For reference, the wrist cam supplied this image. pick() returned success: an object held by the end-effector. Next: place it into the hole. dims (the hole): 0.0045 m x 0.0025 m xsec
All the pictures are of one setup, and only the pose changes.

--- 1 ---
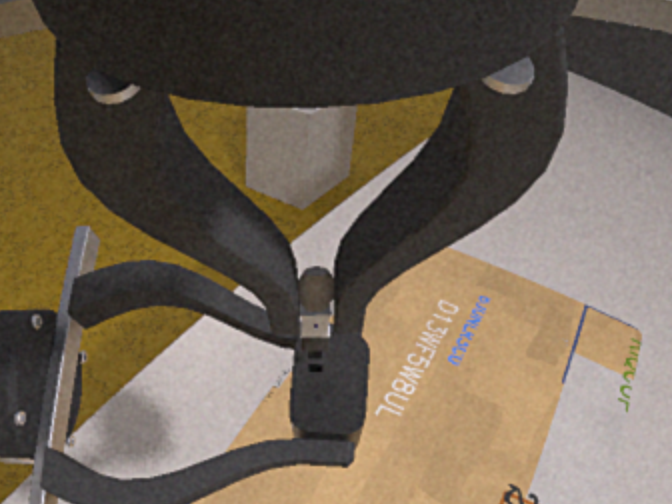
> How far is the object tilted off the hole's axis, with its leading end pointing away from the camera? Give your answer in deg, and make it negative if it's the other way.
1
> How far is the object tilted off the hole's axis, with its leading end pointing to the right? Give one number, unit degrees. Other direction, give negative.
-1
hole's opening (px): [315, 368]

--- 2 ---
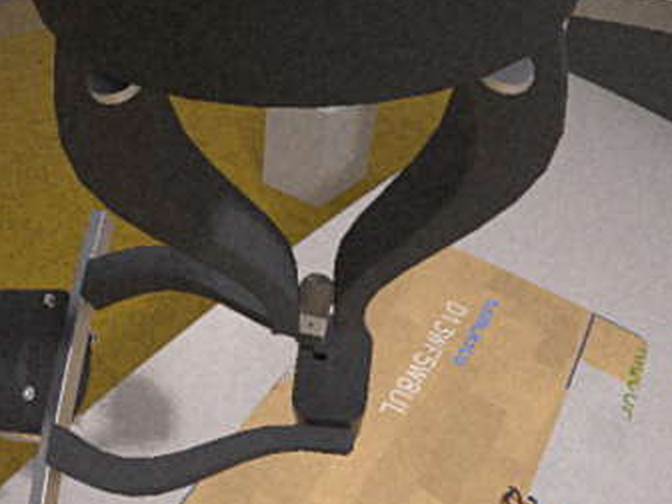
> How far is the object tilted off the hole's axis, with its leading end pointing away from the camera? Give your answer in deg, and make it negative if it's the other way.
5
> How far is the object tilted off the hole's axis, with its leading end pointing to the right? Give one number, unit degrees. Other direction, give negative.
-3
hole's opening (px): [319, 356]

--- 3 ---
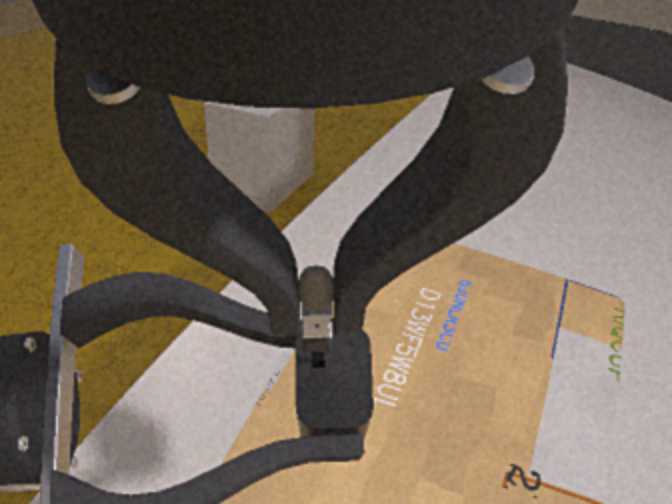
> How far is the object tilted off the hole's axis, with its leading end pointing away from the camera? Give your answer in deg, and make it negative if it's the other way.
0
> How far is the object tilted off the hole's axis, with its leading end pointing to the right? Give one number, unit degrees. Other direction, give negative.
0
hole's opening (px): [317, 363]

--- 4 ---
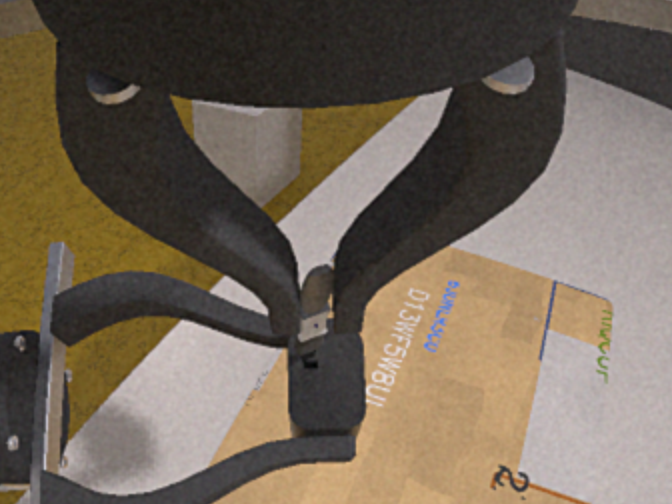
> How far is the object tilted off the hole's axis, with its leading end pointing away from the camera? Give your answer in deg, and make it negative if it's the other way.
0
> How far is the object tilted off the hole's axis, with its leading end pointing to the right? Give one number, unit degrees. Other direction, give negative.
-3
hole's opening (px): [310, 364]

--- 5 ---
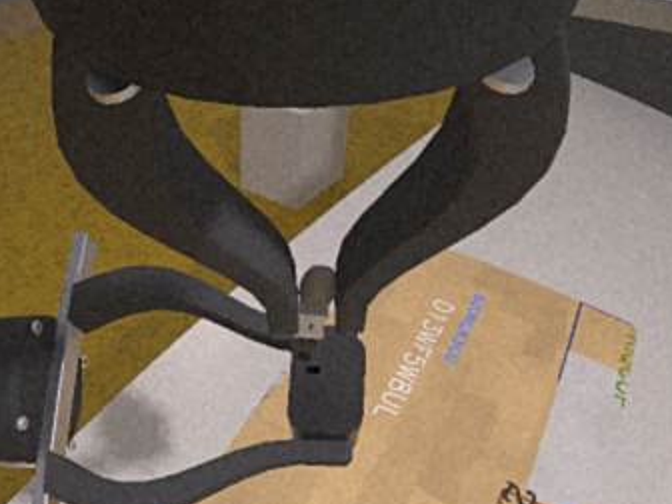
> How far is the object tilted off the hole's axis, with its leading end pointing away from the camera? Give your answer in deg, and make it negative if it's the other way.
0
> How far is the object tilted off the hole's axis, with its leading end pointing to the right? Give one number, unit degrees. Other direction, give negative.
-5
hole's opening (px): [312, 369]

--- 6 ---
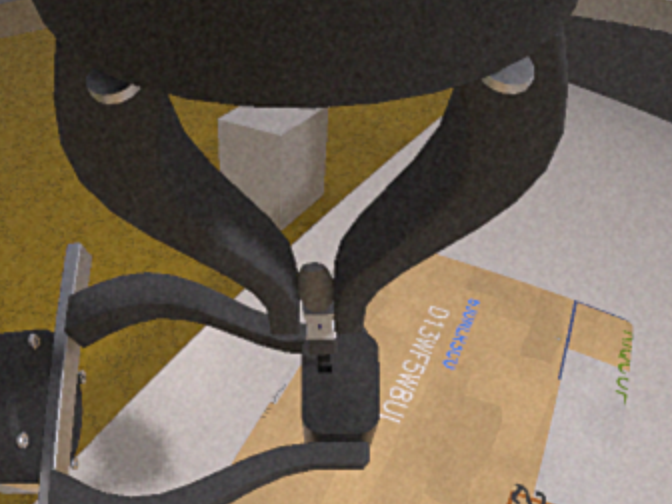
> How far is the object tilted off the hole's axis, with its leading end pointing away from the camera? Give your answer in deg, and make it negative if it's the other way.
0
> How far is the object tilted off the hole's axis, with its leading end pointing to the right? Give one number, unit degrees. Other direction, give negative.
2
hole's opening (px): [324, 368]

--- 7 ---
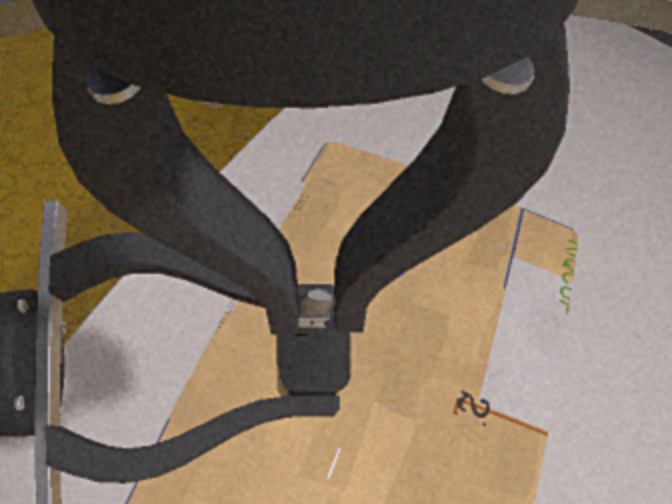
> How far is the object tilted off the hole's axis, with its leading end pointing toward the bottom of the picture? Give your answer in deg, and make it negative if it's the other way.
-3
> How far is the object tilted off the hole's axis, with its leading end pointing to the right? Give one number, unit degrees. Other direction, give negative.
1
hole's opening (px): [300, 331]

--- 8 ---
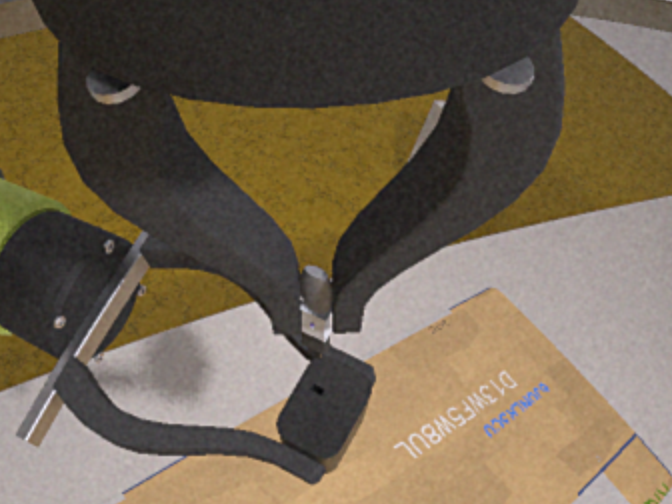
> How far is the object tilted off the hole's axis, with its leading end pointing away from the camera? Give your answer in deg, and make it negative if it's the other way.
1
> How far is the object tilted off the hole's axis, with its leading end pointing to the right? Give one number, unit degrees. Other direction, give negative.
0
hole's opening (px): [317, 389]
